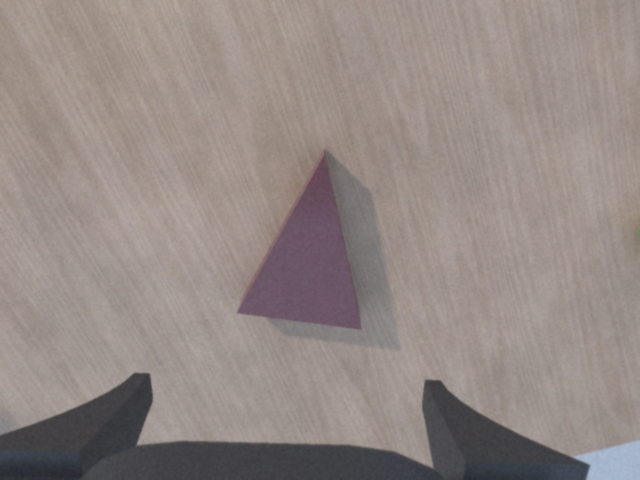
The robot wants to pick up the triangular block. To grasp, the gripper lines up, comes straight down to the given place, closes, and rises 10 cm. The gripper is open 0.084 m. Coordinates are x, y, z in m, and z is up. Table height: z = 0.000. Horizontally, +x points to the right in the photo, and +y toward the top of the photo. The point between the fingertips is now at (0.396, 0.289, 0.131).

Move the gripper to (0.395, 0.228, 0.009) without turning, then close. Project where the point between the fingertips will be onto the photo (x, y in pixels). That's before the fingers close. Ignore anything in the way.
(303, 339)

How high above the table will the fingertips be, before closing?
0.009 m

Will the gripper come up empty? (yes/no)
yes
